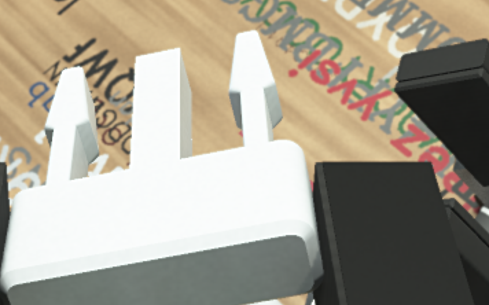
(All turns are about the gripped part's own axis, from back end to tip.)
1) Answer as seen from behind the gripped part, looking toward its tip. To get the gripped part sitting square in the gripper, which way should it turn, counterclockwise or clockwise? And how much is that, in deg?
Clockwise, 14°
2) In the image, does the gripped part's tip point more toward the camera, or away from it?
Away
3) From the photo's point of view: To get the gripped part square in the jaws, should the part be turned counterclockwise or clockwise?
Clockwise
